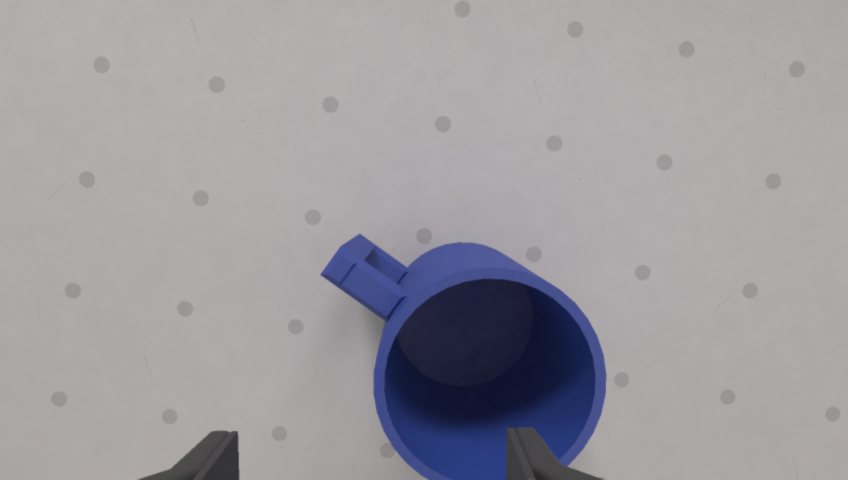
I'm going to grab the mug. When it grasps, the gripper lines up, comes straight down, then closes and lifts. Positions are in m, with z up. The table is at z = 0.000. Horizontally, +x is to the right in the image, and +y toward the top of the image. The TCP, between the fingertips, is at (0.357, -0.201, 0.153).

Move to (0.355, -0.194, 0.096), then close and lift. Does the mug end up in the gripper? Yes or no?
Yes
